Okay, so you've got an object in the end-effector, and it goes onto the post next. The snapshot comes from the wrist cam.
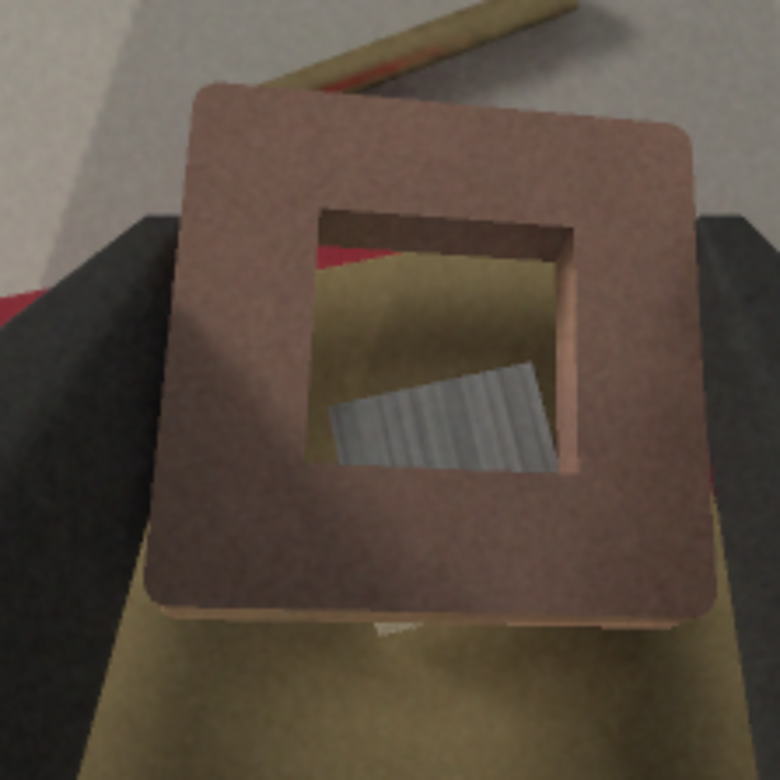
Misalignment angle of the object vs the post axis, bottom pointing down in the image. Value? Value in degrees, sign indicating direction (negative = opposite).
1

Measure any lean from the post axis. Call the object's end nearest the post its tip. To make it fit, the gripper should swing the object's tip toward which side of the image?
Right

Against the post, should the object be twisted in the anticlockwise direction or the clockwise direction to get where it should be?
anticlockwise

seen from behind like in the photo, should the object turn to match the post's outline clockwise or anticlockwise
anticlockwise

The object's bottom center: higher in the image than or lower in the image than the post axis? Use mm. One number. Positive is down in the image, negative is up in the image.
-10

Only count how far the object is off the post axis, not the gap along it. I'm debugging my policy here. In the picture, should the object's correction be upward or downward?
Downward

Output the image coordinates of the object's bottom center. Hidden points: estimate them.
x=435, y=367

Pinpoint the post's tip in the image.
x=454, y=484

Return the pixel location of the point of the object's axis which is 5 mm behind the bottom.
x=441, y=350

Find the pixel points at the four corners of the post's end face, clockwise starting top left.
x=327, y=406, x=531, y=361, x=584, y=563, x=370, y=616

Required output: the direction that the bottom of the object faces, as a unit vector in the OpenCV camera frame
[-0.18, 0.34, 0.92]

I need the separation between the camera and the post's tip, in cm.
11.4 cm

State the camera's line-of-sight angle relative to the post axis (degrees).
12

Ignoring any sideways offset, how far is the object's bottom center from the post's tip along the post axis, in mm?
Hard to tell from nearly end-on: roughly 0 to 6 mm. A look from the side would settle it.

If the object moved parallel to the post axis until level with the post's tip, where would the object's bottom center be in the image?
x=435, y=377

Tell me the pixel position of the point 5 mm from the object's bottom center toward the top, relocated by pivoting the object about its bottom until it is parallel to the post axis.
x=435, y=351
